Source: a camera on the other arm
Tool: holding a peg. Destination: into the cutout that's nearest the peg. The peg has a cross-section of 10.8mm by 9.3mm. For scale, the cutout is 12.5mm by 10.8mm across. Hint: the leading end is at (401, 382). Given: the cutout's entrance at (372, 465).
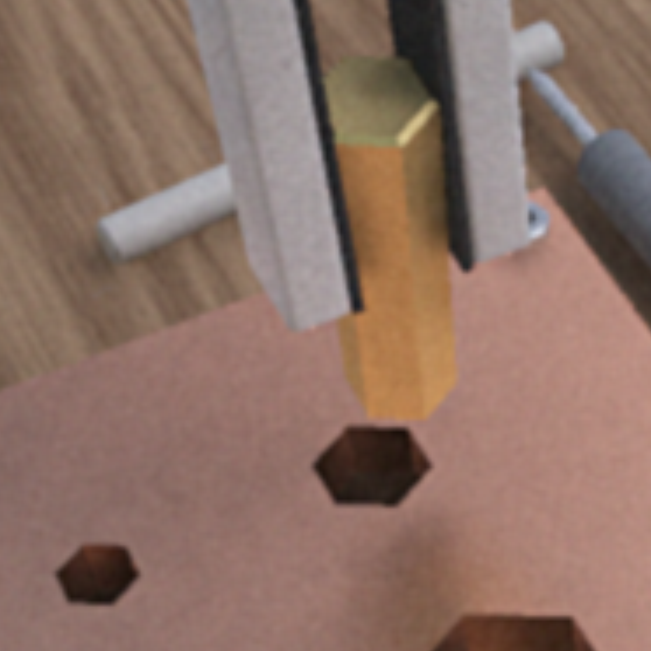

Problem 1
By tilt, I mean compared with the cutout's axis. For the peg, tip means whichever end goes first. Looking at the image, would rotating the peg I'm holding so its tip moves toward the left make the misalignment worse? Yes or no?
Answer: Yes
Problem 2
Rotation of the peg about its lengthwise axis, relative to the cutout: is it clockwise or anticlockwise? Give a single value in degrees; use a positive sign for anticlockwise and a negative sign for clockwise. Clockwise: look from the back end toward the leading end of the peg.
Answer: 0.0
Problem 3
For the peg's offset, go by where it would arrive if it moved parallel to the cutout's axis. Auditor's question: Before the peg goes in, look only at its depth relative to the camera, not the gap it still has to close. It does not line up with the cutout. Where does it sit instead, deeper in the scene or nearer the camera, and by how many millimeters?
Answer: Nearer the camera, 1.8 mm
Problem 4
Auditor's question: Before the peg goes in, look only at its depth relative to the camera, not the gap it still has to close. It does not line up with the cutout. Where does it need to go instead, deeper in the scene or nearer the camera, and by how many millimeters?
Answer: Deeper in the scene, 1.8 mm
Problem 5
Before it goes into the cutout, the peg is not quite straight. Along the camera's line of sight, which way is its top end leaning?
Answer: Toward the camera
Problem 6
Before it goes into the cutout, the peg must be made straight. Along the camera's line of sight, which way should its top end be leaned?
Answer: Away from the camera
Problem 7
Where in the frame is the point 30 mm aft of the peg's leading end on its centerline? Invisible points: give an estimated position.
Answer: (377, 150)
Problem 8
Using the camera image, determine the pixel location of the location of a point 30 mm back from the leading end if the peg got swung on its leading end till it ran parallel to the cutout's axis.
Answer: (356, 118)
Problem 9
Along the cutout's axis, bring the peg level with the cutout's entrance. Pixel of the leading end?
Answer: (416, 472)
